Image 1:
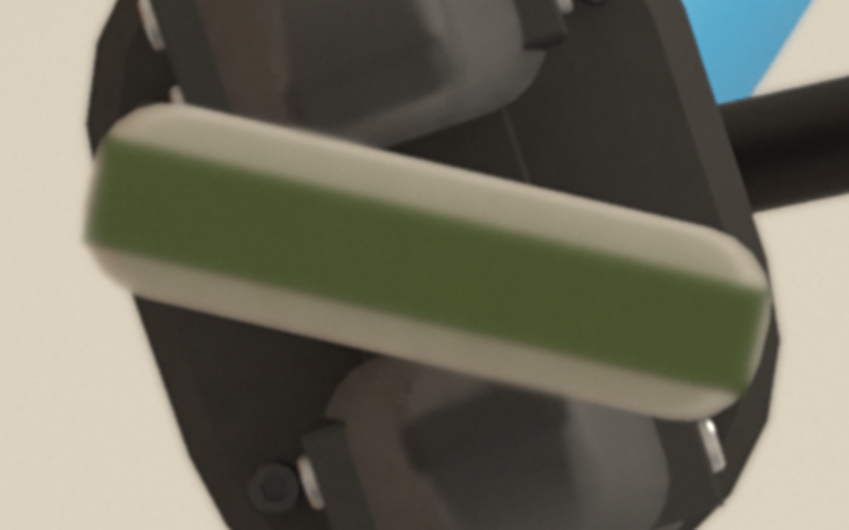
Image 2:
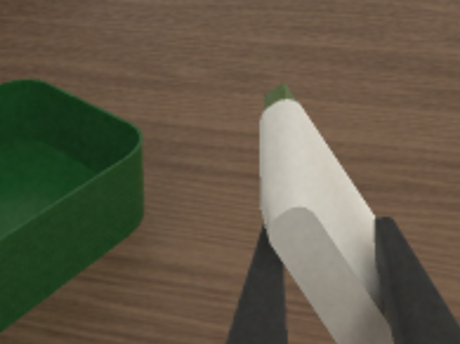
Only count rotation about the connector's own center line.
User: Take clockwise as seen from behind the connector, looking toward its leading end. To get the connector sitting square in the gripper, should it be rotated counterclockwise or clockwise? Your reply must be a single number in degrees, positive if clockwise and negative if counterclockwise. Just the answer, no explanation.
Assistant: 32
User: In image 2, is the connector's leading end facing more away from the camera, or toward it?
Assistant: Away
